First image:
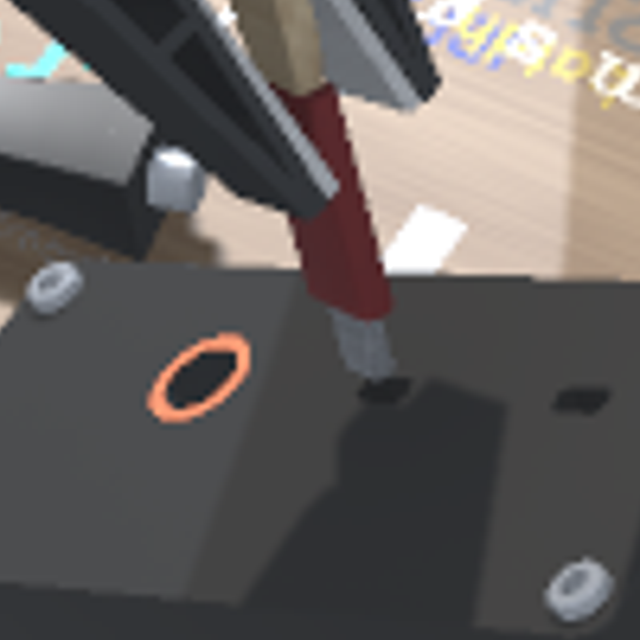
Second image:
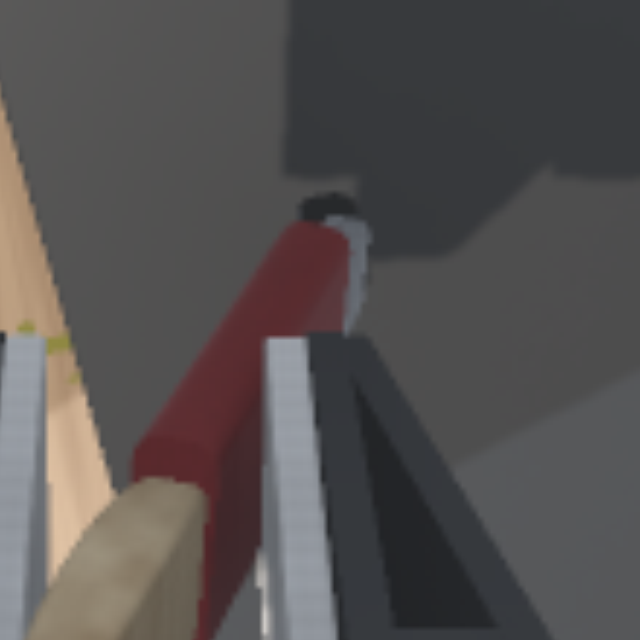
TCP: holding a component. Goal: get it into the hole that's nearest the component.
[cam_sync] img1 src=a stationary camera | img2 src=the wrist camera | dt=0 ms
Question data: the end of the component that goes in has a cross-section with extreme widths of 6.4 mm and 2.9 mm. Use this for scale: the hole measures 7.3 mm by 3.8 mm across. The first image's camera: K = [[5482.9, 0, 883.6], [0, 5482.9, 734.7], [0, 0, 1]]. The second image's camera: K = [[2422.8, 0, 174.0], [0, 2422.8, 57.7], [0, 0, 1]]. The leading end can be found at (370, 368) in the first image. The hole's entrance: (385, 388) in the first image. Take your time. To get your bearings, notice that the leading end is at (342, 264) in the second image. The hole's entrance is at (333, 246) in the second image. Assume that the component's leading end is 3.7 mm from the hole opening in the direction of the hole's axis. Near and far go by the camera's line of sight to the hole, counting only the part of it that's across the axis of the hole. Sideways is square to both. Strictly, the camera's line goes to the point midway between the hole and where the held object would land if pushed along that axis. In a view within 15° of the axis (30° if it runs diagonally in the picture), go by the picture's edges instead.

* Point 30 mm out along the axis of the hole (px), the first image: (238, 187)
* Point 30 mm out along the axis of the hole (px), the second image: (373, 539)
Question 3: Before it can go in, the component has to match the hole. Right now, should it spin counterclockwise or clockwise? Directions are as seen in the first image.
counterclockwise
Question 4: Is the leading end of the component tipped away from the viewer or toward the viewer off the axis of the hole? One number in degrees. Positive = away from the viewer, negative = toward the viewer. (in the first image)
-1
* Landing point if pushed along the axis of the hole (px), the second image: (338, 234)
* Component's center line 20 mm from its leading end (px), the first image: (325, 204)
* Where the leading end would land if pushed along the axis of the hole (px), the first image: (388, 392)
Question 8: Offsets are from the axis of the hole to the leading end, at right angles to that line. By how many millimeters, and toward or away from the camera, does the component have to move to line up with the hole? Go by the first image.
0.9 mm away from the camera.
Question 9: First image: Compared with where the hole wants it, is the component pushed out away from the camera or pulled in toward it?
Pulled in
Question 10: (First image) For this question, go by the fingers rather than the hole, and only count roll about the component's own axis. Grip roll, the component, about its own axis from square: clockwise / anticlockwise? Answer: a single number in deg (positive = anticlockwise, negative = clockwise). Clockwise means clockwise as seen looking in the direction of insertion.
-3
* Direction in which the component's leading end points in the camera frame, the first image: [0.18, 0.81, 0.56]
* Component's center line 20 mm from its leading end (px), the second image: (252, 414)
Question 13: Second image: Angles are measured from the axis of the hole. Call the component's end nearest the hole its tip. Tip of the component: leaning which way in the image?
Right
